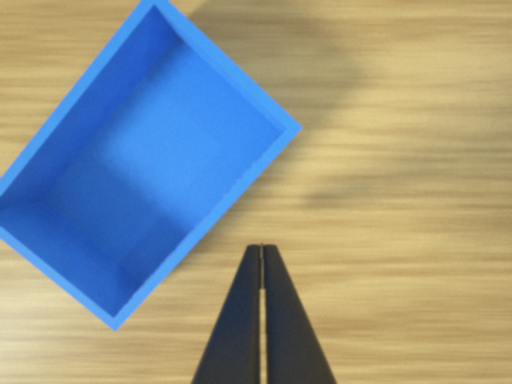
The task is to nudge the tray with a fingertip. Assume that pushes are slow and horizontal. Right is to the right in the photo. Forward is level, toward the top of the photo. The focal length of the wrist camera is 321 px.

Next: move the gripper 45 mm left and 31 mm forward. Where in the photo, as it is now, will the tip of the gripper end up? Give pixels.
[150, 173]

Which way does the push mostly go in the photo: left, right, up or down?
left

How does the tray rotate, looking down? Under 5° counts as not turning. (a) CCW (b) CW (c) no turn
c

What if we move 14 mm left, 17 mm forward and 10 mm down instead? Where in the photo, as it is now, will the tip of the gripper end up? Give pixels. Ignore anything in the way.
[229, 203]

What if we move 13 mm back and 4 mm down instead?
[261, 275]
